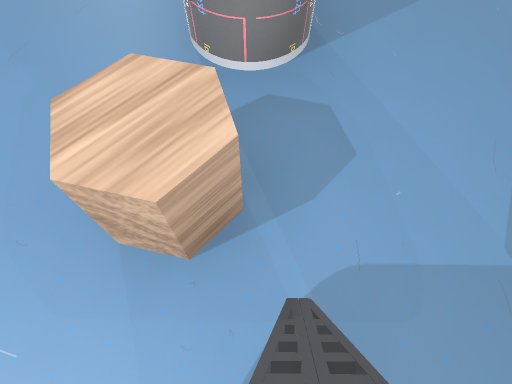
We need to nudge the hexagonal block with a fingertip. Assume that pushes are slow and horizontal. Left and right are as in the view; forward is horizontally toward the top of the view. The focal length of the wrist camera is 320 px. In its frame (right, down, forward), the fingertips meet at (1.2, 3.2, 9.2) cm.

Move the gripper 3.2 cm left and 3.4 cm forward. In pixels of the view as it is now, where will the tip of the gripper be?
(197, 199)

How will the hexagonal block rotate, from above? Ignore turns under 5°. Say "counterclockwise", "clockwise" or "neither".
neither

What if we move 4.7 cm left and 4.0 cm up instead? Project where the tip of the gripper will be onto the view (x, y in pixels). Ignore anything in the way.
(60, 264)
